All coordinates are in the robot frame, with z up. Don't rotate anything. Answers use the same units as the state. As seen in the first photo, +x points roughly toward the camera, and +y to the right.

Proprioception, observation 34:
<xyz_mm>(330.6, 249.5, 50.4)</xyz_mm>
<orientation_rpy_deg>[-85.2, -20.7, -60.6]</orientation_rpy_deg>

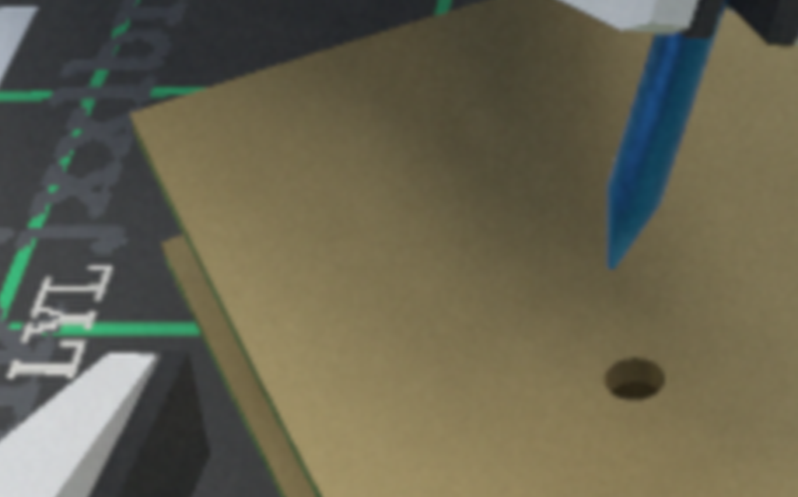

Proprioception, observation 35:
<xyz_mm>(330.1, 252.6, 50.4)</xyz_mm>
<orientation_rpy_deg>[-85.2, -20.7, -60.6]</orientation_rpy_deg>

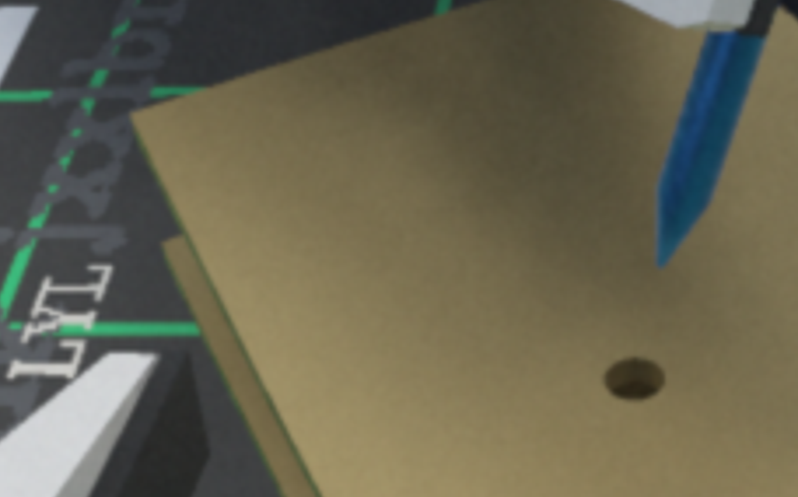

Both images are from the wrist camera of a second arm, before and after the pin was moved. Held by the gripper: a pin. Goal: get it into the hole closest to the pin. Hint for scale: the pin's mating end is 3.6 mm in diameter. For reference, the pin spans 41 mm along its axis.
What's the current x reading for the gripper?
330.1 mm
